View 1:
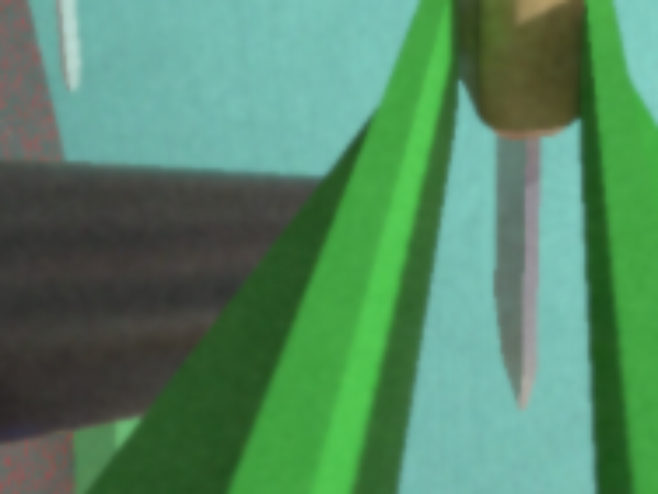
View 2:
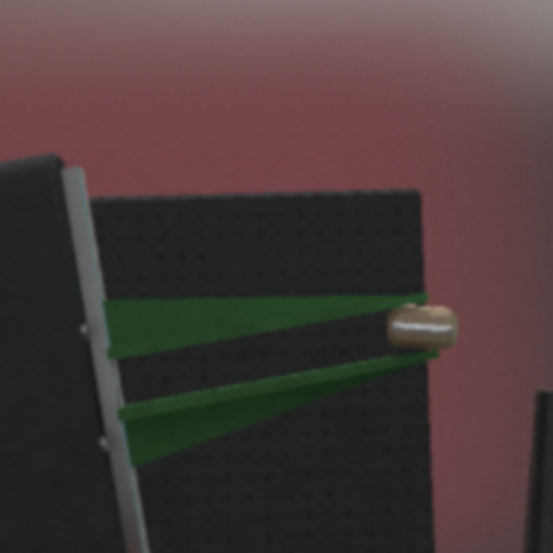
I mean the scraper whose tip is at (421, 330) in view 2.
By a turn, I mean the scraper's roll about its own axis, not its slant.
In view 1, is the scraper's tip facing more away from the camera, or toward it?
Away

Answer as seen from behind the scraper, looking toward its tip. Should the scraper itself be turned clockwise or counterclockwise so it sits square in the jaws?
Clockwise
